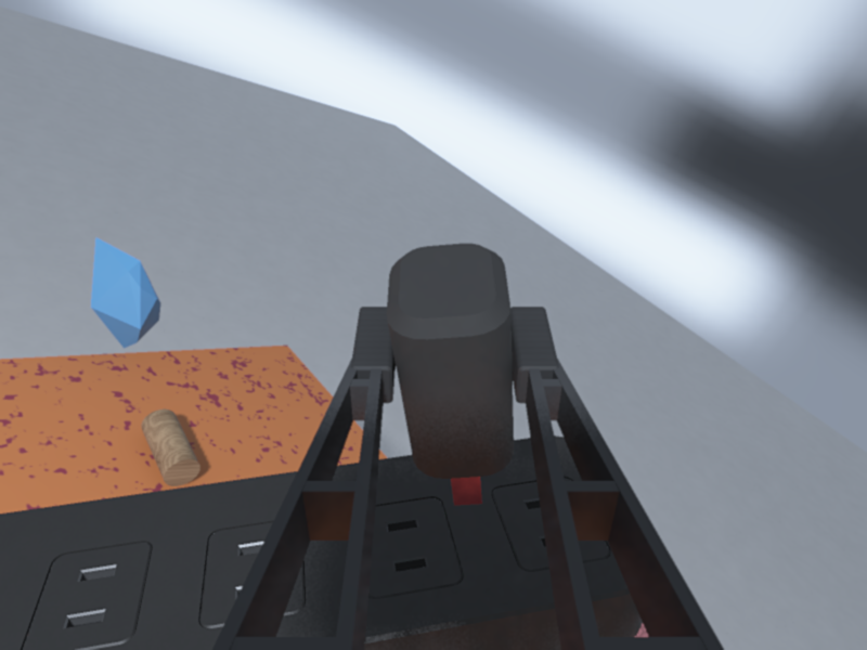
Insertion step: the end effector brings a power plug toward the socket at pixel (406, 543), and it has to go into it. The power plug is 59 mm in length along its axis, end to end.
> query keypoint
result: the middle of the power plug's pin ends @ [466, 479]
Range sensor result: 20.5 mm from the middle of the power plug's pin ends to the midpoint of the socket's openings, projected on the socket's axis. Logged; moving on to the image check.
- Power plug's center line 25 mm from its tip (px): [459, 407]
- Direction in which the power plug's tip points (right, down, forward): [0.09, 0.75, 0.66]
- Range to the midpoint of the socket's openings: 17.9 cm
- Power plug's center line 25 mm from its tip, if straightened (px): [467, 391]
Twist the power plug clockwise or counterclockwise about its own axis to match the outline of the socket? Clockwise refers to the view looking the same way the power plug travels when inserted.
Counterclockwise
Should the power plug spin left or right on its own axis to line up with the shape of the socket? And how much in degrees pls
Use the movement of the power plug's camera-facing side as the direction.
11° right
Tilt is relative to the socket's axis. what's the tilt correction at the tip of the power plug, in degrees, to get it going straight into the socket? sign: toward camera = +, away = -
+11°
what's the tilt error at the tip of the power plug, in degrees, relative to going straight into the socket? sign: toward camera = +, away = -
-11°
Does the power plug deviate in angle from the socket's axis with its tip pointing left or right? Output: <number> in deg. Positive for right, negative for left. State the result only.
5
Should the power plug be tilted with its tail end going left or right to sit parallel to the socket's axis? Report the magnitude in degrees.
5° right
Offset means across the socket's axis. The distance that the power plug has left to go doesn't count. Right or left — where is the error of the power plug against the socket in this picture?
Right
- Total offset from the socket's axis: 14.9 mm
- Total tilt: 12°
